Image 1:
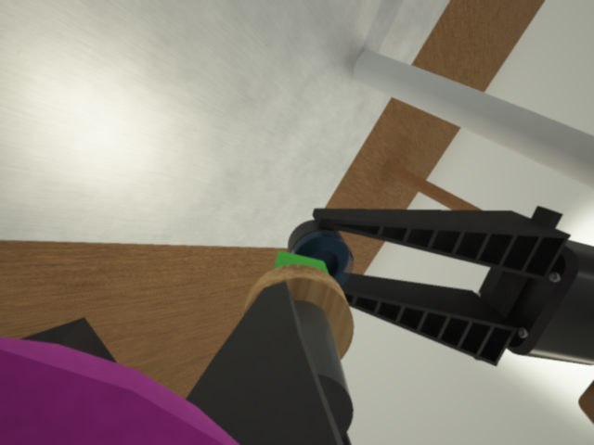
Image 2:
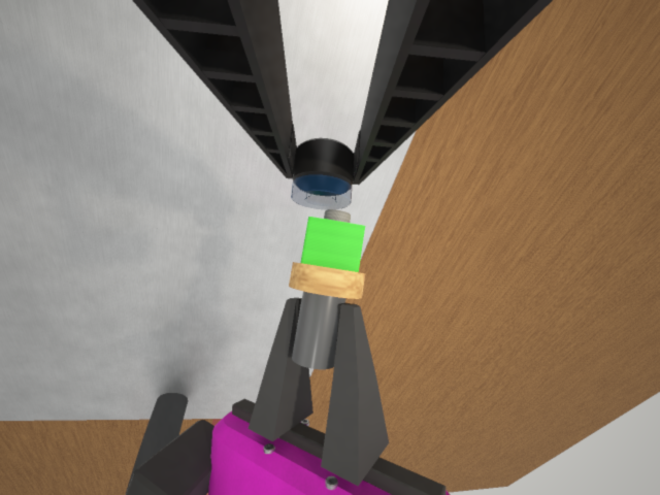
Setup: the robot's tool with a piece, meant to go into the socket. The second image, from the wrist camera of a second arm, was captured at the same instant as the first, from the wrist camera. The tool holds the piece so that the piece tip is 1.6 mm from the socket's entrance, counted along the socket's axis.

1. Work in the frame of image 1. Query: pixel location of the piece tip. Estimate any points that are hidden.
[293, 280]
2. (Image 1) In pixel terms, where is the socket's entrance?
[322, 266]
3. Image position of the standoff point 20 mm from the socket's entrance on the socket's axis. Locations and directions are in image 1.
[332, 290]
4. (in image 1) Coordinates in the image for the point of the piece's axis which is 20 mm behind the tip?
[295, 302]
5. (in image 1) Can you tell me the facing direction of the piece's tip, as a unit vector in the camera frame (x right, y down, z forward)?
[-0.05, -0.24, 0.97]
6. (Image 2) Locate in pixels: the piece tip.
[337, 212]
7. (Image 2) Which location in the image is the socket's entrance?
[321, 201]
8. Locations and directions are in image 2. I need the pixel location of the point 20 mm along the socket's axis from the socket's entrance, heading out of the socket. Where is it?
[317, 244]
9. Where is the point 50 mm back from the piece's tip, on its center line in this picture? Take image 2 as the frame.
[321, 314]
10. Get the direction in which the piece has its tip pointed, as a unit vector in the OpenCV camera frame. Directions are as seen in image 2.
[0.16, -0.98, 0.09]
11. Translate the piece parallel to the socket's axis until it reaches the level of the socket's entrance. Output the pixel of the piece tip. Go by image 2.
[338, 209]
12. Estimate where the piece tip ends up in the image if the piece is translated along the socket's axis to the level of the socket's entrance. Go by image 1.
[292, 278]
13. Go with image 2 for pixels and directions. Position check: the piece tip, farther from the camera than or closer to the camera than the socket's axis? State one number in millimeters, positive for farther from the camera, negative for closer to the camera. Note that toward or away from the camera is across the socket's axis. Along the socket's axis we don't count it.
11.2
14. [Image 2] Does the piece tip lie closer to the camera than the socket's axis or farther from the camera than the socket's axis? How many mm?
farther, 11.2 mm
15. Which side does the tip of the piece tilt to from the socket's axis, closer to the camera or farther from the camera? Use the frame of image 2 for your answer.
closer
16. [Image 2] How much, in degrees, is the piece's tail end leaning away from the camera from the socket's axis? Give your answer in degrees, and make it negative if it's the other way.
4
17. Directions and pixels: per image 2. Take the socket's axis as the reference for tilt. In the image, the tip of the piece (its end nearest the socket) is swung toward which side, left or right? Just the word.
right
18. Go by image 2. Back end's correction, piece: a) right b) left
a
